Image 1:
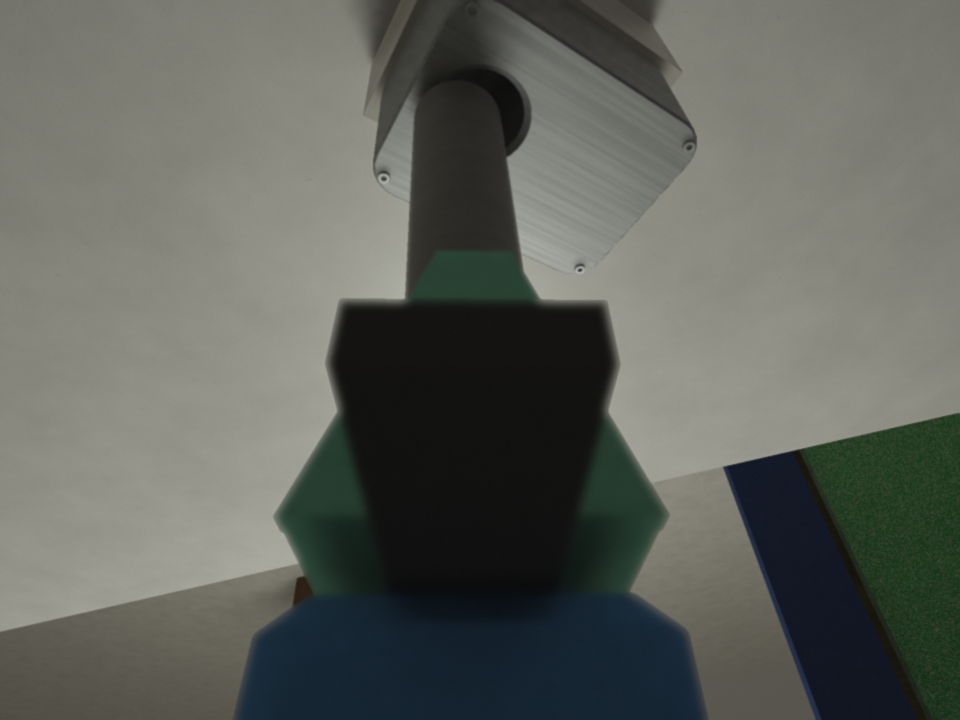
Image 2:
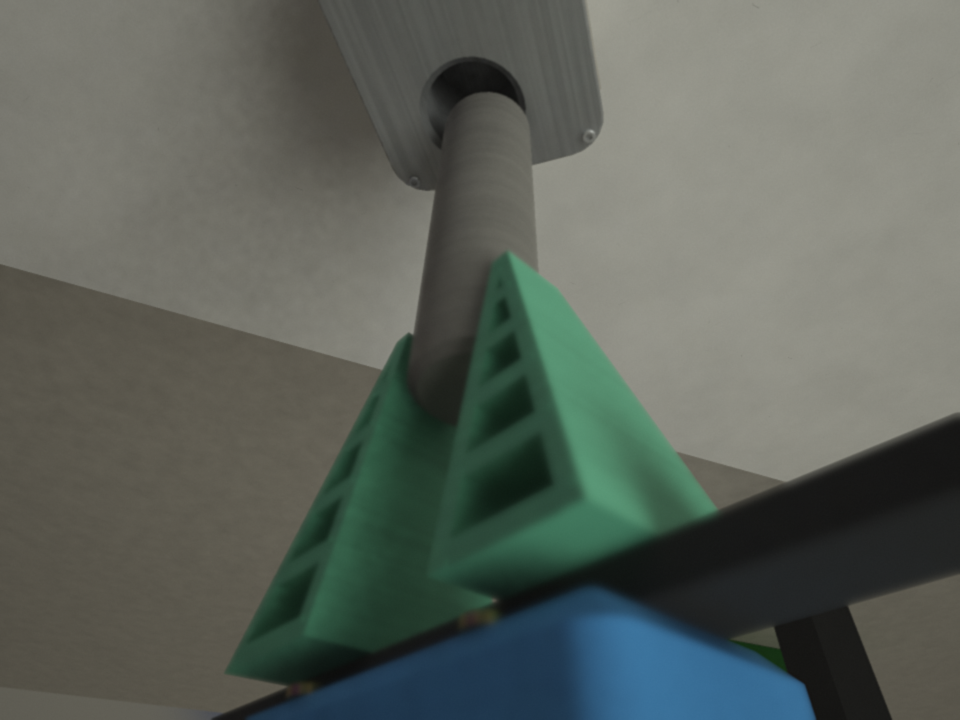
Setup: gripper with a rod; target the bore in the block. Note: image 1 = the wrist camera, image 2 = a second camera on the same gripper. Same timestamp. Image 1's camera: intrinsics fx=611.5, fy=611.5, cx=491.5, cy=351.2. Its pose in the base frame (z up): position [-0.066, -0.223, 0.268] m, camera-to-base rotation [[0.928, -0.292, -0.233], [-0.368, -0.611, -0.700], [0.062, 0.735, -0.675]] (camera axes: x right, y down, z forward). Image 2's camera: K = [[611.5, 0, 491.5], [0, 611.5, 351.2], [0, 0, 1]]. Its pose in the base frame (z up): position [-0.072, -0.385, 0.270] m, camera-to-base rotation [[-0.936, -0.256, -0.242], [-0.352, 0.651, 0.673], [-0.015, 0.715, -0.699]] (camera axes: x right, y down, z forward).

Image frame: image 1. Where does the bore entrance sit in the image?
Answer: [479, 118]

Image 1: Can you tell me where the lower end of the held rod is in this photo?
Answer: [457, 120]

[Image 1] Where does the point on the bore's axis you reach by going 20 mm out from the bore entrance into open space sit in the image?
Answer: [482, 152]

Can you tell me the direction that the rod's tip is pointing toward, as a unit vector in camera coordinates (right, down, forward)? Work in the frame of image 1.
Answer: [-0.06, -0.74, 0.67]

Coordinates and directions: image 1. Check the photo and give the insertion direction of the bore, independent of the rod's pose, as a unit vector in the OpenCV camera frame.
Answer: [-0.06, -0.74, 0.67]

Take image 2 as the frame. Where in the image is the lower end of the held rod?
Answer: [487, 131]

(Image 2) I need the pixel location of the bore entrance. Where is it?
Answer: [472, 112]

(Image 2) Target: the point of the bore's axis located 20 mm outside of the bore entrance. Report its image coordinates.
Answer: [469, 144]

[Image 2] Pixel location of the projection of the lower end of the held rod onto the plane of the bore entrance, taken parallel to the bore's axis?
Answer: [487, 128]

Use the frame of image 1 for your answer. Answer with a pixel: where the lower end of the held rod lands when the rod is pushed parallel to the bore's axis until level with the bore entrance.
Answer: [457, 116]

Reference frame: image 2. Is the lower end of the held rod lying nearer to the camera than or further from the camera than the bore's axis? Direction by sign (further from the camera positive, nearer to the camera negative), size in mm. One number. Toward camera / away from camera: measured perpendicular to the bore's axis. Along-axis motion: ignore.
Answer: +4.6

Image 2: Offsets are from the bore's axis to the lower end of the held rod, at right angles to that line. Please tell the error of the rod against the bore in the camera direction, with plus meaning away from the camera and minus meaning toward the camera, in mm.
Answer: +4.6 mm

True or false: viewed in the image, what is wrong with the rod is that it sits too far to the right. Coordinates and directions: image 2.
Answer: True

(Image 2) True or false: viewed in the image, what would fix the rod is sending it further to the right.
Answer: False
